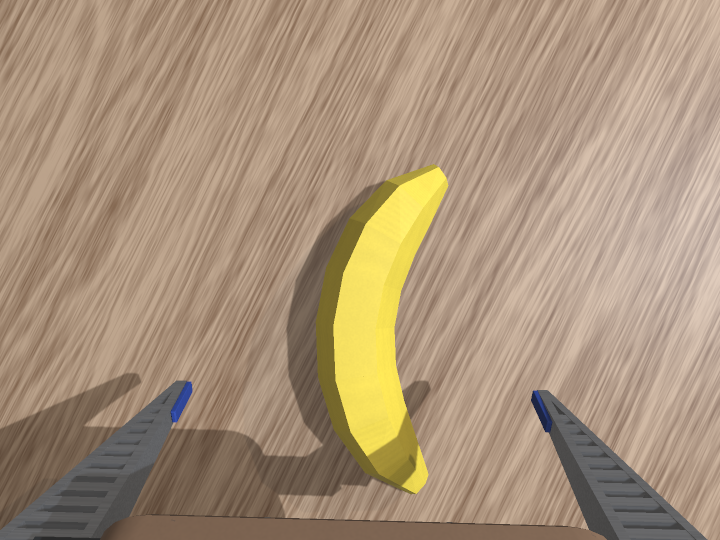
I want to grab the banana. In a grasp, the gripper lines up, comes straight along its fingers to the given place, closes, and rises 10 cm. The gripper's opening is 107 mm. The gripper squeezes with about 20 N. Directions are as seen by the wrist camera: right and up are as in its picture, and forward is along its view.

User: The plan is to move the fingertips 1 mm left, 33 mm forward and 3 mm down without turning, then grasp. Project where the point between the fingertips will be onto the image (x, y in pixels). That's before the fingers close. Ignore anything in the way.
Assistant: (357, 378)

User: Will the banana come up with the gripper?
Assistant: Yes
